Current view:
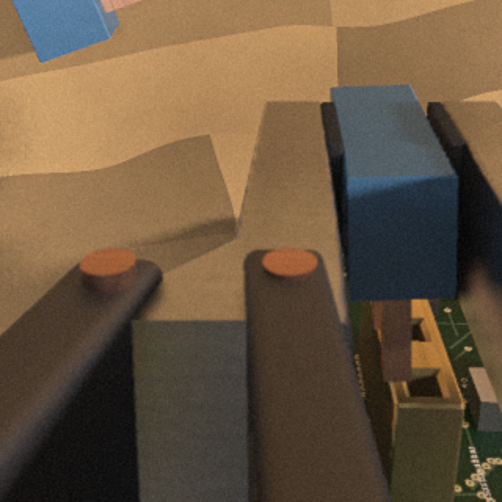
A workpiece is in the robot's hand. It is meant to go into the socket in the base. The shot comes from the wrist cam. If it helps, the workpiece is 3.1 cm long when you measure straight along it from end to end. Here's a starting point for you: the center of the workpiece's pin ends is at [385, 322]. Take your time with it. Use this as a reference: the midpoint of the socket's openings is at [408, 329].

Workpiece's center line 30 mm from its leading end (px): [384, 130]
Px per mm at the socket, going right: 6.7
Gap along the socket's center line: 2 mm
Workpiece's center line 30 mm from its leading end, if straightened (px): [402, 132]
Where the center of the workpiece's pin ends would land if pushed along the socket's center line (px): [384, 334]
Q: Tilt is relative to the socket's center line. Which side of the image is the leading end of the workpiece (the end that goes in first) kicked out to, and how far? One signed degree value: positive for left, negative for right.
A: -5°
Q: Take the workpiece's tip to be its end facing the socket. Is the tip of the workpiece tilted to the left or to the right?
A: The tip is tilted to the right.
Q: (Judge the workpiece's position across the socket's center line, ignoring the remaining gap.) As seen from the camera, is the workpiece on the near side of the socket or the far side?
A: near
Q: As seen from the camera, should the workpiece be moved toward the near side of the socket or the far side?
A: far
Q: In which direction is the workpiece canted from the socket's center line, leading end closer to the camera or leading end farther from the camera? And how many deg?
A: 0°
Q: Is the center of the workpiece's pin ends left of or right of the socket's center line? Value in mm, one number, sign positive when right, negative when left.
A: -4
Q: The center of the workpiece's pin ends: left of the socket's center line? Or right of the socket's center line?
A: Left
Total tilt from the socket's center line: 5°
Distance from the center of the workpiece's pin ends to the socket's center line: 4 mm
